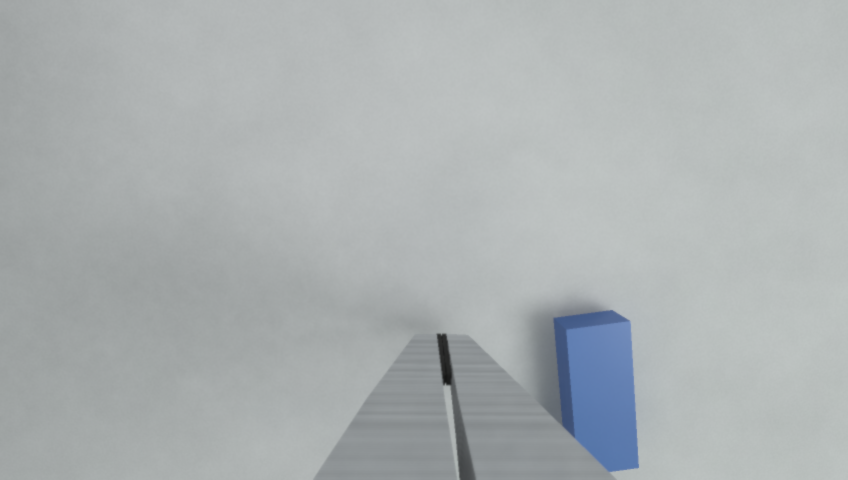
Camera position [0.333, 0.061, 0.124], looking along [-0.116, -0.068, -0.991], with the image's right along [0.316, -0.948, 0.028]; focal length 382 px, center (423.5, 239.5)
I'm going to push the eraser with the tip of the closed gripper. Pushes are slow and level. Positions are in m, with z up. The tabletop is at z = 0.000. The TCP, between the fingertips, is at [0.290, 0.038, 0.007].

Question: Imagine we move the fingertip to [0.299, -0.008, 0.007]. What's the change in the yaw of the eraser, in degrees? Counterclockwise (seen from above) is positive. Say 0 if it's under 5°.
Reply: -28
